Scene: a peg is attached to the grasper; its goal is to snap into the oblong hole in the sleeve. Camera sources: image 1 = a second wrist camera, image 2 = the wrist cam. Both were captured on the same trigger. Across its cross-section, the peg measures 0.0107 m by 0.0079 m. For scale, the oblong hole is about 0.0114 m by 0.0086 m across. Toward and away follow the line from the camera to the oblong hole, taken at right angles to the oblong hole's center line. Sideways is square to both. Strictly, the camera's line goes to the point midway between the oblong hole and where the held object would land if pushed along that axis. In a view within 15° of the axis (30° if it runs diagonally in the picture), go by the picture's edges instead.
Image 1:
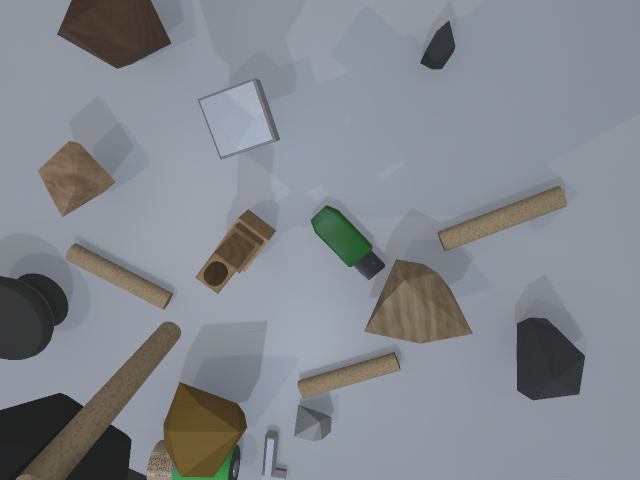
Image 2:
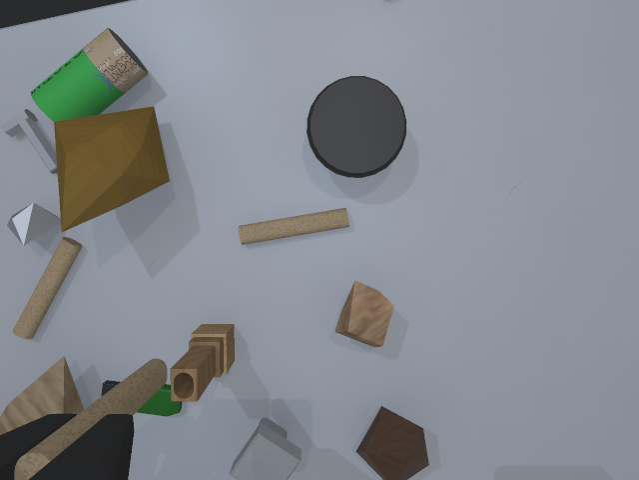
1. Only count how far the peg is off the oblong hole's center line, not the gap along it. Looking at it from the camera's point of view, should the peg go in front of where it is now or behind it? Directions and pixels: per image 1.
front
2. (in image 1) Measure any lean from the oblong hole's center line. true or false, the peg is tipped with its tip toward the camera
true
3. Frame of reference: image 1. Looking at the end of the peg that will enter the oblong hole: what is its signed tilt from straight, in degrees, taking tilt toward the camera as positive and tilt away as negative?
2.6°
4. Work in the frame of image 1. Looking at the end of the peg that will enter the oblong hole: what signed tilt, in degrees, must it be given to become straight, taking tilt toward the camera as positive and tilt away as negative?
-2.6°
